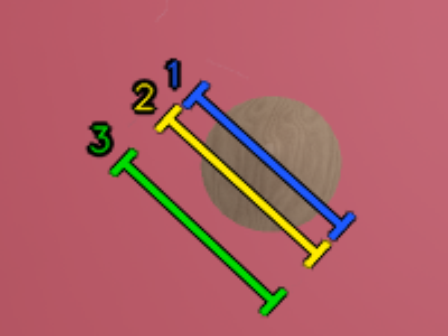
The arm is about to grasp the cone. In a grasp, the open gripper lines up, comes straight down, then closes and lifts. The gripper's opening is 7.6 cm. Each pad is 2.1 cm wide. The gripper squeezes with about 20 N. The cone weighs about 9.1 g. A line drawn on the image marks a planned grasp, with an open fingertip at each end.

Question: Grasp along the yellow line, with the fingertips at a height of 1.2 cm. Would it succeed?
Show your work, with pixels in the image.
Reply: Open fingertips: (168, 118) and (317, 254)
Way in: clear.
The fingers overlap it by 0.4 cm from their tips.
They meet a corner or a slope.
That's too steep for friction to hold.
Answer: No
